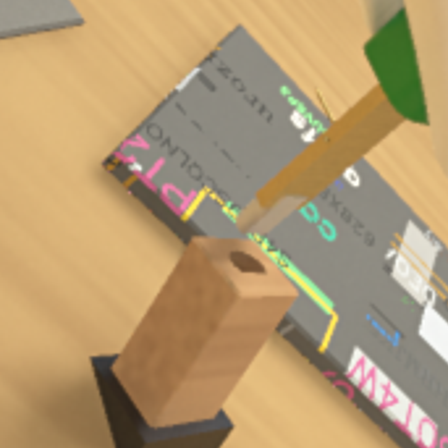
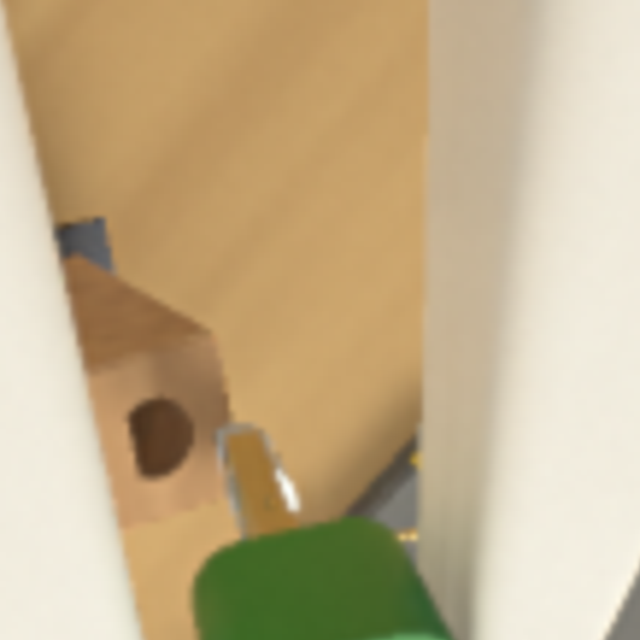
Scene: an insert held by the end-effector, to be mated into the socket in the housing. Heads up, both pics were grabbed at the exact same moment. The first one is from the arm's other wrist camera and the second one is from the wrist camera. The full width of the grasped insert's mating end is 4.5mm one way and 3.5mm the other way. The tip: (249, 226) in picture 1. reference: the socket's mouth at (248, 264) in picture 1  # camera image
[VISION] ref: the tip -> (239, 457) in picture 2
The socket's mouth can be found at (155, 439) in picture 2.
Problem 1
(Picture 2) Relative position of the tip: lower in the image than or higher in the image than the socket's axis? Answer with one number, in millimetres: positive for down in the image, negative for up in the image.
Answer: +1.0
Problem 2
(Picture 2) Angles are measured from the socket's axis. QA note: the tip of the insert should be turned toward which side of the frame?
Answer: Left
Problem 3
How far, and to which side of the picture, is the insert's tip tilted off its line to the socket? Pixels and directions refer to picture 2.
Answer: 19° to the right
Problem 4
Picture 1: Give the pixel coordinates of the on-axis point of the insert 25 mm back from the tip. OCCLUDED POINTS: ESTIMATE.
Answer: (385, 108)
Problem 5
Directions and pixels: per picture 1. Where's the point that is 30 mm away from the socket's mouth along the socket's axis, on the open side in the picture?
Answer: (381, 61)
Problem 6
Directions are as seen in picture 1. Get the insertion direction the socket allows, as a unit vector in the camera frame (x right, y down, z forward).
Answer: [-0.56, 0.78, 0.28]
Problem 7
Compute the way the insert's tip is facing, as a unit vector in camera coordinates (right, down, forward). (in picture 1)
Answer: [-0.70, 0.55, 0.46]
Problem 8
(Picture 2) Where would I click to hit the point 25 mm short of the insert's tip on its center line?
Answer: (298, 612)
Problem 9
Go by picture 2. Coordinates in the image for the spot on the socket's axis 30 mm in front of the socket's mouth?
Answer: (397, 608)
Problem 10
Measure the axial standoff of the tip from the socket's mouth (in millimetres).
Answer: 2.6 mm
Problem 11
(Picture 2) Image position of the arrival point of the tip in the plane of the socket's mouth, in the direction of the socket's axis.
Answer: (221, 445)
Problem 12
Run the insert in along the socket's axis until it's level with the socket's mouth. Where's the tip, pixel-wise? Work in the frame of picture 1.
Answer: (239, 242)
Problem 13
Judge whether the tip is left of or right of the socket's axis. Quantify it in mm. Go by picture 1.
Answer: Left, 2.3 mm
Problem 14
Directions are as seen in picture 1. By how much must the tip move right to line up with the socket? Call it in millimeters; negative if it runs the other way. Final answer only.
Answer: +2.3
